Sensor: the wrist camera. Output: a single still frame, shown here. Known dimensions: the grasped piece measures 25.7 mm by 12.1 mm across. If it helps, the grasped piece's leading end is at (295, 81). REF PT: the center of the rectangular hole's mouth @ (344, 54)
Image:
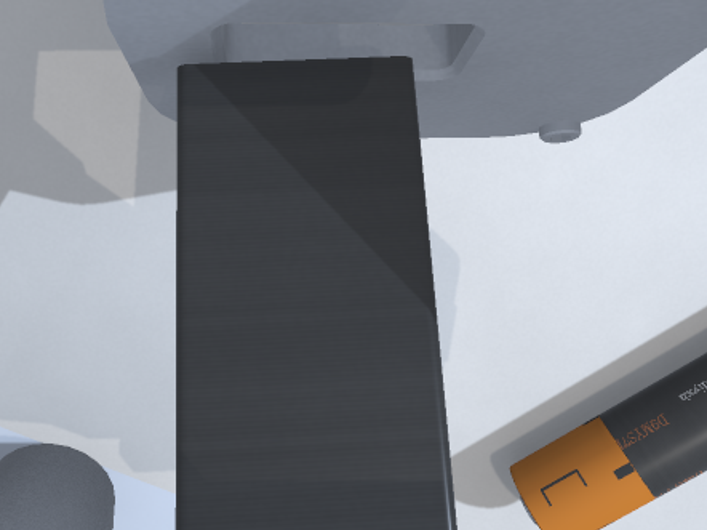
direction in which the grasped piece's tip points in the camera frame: [-0.05, -0.96, 0.26]
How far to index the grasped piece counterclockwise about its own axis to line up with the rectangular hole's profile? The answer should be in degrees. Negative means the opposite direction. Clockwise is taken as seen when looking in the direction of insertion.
-1
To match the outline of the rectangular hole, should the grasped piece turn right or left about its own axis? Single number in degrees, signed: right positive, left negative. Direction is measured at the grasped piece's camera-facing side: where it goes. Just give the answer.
1
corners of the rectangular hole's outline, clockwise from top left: (218, 27), (480, 28), (449, 77), (228, 77)
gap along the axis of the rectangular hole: 0.0017 m
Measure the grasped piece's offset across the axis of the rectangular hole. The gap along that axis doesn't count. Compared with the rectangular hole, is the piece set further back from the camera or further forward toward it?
Further back
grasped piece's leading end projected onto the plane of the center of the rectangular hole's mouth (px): (295, 67)
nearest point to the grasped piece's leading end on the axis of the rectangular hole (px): (345, 68)
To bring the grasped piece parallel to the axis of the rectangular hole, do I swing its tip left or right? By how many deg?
right, 2°
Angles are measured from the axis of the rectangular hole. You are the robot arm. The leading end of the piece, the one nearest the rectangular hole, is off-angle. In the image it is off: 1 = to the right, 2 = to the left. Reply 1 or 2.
2
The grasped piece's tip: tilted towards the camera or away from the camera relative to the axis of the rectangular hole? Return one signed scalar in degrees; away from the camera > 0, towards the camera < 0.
0
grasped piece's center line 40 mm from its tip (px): (312, 453)
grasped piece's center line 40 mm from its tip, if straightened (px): (299, 454)
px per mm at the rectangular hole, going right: 9.0
